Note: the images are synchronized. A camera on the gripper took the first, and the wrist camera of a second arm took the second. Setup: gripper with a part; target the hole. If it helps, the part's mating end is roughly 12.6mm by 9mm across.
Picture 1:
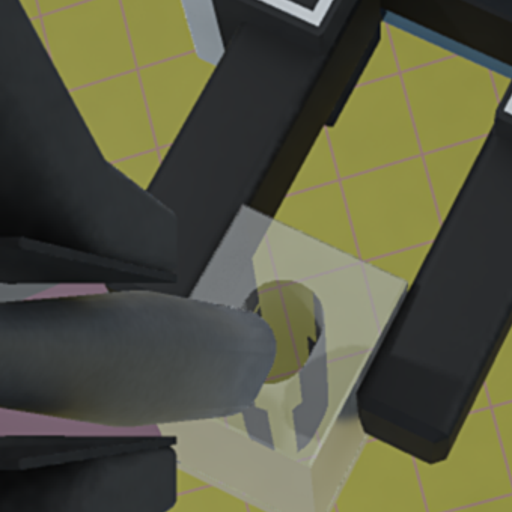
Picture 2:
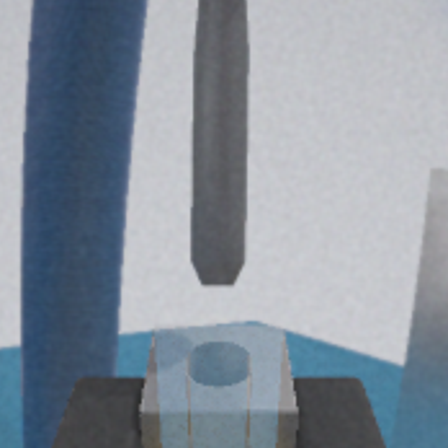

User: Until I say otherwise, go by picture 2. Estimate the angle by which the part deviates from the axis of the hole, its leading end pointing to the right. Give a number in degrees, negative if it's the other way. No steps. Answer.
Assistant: -1
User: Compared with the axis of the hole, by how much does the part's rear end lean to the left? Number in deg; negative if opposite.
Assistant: -1
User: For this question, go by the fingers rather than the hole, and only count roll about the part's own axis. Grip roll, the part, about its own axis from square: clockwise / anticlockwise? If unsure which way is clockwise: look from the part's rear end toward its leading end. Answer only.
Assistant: Clockwise
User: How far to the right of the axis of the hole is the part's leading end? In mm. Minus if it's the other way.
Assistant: -0.1
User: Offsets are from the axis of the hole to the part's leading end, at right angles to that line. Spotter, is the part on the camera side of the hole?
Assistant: No
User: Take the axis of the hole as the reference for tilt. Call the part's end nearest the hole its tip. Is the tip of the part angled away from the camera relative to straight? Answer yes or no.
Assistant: no
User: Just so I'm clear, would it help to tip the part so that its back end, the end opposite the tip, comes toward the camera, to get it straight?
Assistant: Yes
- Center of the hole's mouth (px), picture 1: [275, 331]
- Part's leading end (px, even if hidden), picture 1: [239, 362]
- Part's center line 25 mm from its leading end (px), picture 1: [177, 360]
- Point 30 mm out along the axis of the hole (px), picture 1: [261, 235]
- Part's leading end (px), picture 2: [217, 284]
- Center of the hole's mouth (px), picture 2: [218, 363]
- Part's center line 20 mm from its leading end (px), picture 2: [219, 164]
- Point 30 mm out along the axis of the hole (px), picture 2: [218, 183]
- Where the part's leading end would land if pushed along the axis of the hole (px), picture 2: [218, 338]
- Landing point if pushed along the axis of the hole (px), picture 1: [245, 388]
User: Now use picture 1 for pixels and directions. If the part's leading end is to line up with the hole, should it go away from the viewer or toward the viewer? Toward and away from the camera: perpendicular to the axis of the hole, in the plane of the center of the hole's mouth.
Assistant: Away
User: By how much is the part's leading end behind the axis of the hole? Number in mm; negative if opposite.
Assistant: -6.7
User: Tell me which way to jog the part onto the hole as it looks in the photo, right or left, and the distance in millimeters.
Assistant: Right, 5.0 millimeters
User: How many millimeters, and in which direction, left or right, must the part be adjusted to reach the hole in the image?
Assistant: 5.0 mm, right
